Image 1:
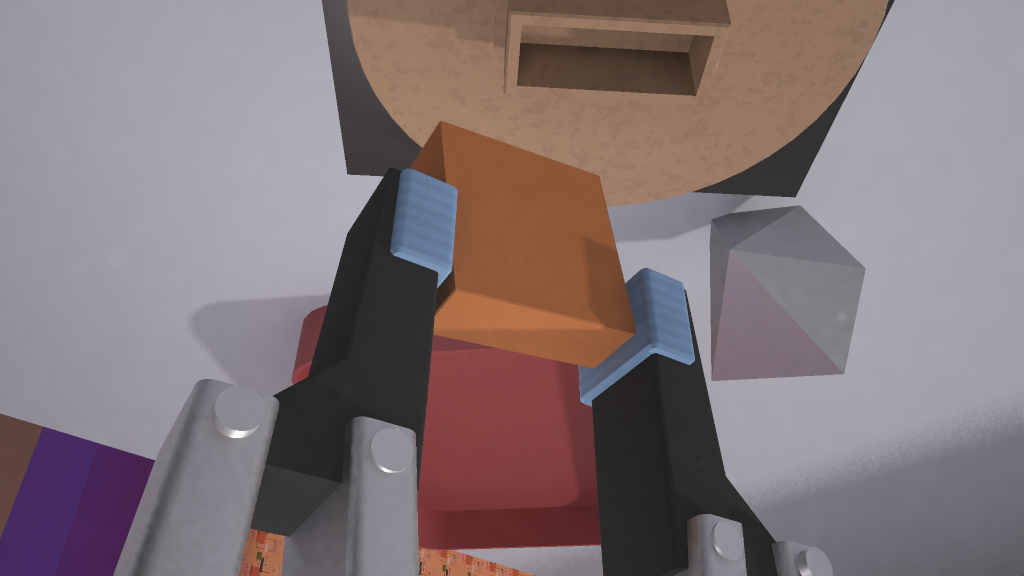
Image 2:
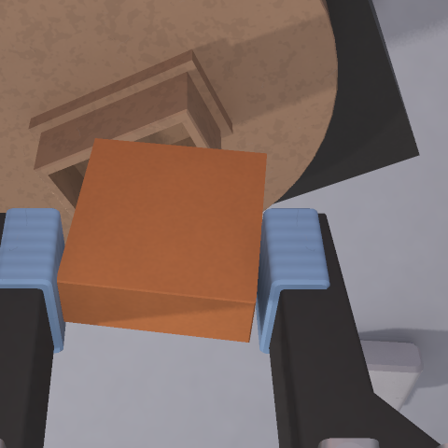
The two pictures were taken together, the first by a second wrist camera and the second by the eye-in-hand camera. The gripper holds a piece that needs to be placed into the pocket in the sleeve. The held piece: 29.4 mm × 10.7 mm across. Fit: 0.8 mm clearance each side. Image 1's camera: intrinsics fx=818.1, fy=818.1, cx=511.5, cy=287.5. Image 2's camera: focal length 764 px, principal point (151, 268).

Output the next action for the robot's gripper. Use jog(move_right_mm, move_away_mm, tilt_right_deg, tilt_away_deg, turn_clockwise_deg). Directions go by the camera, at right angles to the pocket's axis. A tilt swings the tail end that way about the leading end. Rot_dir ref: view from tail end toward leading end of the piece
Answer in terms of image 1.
jog(17.8, -7.0, -7, -1, -27)

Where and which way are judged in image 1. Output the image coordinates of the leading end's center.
(507, 170)

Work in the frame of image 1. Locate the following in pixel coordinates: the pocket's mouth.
(612, 61)

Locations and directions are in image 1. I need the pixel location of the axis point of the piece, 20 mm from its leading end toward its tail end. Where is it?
(521, 268)

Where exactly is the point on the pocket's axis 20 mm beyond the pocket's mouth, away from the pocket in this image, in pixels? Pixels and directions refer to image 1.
(620, 147)

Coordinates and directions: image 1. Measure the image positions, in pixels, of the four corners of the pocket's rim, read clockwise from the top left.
(521, 24), (714, 36), (696, 95), (516, 85)

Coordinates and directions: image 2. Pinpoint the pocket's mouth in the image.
(127, 170)

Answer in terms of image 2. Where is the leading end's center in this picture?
(179, 167)

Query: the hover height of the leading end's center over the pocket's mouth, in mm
17.1

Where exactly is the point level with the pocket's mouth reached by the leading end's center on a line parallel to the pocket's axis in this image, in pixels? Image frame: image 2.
(180, 108)

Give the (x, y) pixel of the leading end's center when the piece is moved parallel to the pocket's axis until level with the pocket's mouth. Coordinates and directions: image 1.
(508, 99)
